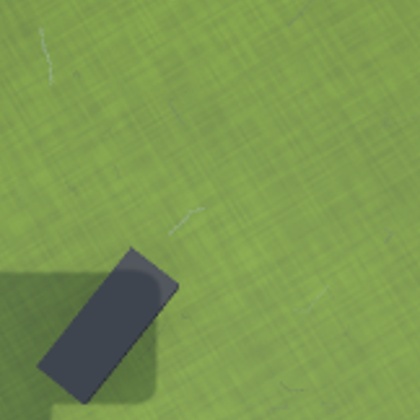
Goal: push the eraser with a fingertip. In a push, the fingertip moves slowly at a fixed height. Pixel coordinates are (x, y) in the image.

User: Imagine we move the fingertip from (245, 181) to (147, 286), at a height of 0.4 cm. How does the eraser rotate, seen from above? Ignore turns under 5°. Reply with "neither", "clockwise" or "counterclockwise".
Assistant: neither
